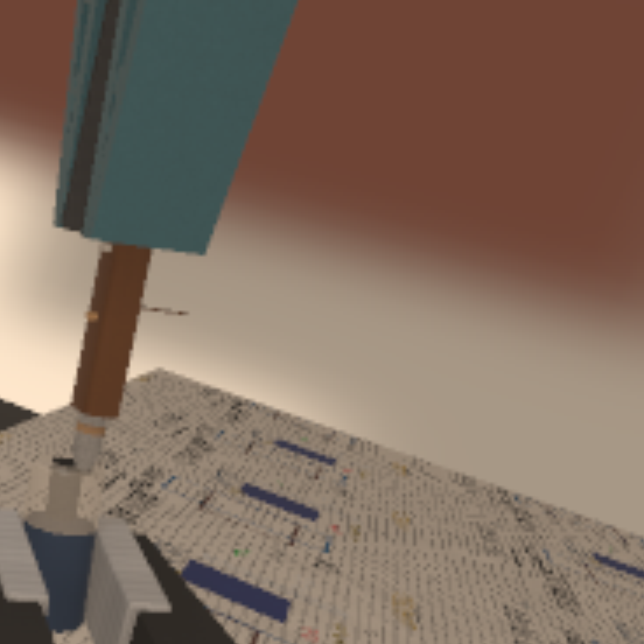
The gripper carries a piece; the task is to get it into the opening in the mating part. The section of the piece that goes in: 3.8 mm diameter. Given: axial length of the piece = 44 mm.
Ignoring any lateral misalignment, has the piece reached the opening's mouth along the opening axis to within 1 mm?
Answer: Yes

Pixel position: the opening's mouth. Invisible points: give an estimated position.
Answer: (67, 462)

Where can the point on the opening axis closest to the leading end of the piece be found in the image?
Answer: (68, 457)

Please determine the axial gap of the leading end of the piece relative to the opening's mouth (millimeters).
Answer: 0.7 mm

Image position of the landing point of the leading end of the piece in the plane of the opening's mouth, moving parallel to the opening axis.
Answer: (82, 473)

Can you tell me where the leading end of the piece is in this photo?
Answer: (82, 468)

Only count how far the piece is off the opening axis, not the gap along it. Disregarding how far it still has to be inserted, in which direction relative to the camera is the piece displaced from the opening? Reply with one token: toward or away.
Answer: toward

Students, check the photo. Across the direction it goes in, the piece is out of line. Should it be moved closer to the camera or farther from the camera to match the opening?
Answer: Farther
